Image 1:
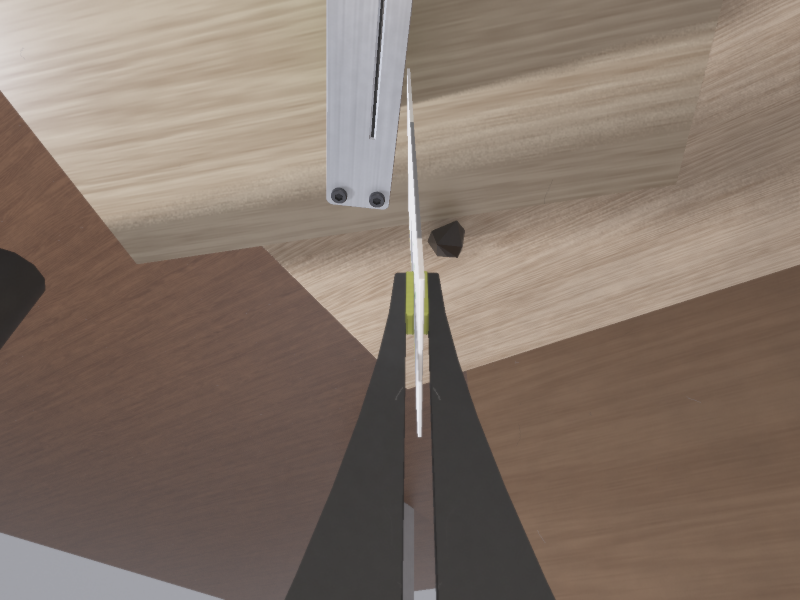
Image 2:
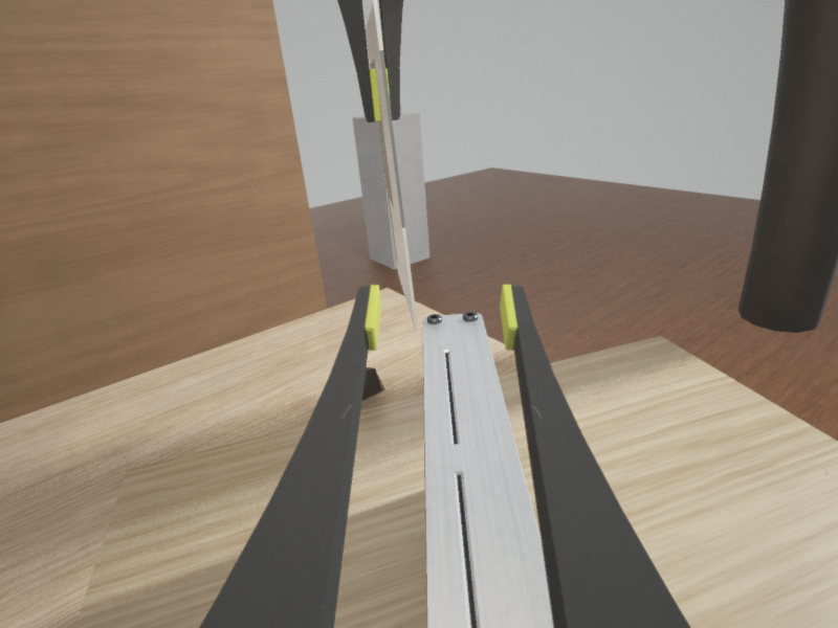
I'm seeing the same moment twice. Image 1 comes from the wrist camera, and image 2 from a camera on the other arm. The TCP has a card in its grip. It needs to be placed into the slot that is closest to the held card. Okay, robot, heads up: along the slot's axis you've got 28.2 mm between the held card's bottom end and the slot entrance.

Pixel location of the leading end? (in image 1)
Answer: (409, 154)
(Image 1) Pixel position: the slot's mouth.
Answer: (378, 63)
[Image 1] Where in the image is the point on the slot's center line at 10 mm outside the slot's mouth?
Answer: (376, 74)
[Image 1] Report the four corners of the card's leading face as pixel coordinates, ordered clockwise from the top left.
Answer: (406, 73), (410, 73), (411, 217), (408, 217)
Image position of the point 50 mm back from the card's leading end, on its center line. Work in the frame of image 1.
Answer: (414, 256)
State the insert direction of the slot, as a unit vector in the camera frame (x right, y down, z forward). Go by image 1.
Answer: [0.02, -0.71, 0.70]
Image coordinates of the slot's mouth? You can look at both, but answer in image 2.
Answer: (450, 390)
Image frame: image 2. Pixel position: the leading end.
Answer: (406, 298)
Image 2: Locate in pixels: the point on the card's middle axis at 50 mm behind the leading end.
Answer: (387, 151)
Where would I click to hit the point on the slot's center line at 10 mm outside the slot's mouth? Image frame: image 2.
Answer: (448, 365)
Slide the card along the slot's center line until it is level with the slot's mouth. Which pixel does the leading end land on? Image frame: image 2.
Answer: (413, 366)
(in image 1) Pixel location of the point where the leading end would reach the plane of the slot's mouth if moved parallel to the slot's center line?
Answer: (409, 116)
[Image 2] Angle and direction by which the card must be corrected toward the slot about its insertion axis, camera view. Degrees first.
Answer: 8° clockwise
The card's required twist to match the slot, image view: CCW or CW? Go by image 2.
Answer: CW
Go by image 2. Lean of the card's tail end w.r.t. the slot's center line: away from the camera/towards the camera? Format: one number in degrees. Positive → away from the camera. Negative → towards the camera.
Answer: 1
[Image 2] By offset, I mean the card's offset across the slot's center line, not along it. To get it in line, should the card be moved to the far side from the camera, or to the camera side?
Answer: To the camera side, 17 mm.
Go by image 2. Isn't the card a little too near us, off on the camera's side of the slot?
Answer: No
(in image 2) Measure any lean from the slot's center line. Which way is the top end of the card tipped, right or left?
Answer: It's tipped left.
